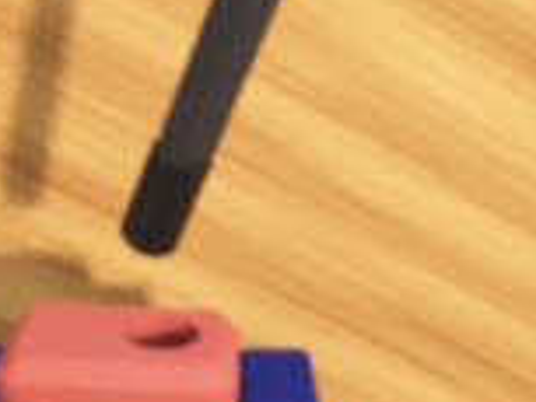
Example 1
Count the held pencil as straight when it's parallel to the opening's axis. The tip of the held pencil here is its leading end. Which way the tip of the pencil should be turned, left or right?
It should be turned to the right.
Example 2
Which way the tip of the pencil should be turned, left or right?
It should be turned to the right.
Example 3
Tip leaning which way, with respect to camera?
Away from the camera.
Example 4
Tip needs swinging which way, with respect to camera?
Toward the camera.
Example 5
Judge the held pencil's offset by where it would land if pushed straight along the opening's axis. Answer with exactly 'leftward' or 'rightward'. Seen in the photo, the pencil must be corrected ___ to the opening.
rightward
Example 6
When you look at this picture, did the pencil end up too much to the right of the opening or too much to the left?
left
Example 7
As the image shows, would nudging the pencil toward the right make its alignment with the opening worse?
No
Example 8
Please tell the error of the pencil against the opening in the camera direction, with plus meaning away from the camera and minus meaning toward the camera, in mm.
+6 mm
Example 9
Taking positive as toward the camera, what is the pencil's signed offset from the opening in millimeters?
-6 mm
